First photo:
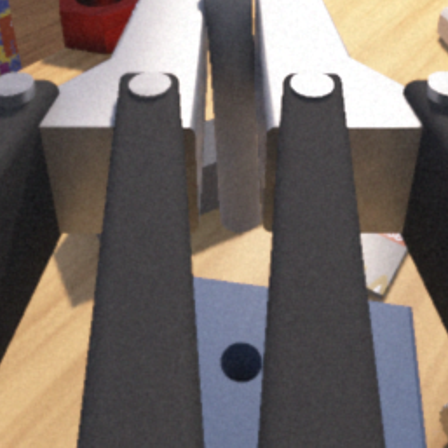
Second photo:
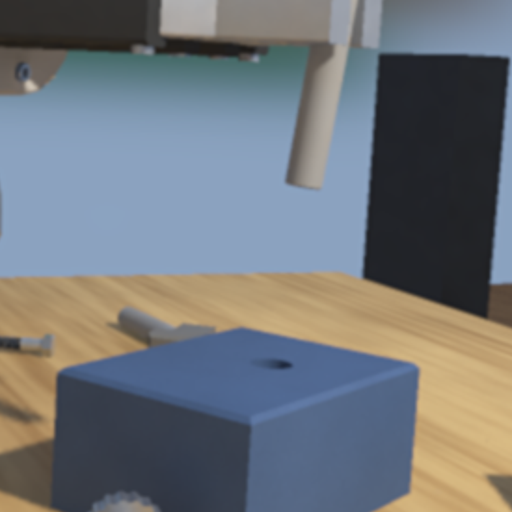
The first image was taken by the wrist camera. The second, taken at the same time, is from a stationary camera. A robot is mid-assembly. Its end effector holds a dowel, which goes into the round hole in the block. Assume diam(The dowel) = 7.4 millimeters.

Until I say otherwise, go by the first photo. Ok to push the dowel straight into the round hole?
No. Swing the dowel's upper end 3.0° right and 5.9° to the near side, pivoting on its bottom. Move the dowel 4 mm to the near side. Then push it straight in.
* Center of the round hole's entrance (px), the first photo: (241, 361)
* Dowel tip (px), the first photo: (240, 220)
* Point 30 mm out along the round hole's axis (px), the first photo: (242, 262)
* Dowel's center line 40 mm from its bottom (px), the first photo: (229, 18)
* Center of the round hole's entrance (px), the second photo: (271, 363)
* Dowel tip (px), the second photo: (303, 186)
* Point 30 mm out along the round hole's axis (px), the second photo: (280, 217)
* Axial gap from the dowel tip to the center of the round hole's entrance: 37 mm
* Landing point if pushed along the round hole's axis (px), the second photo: (290, 366)
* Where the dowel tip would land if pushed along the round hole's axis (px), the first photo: (239, 343)
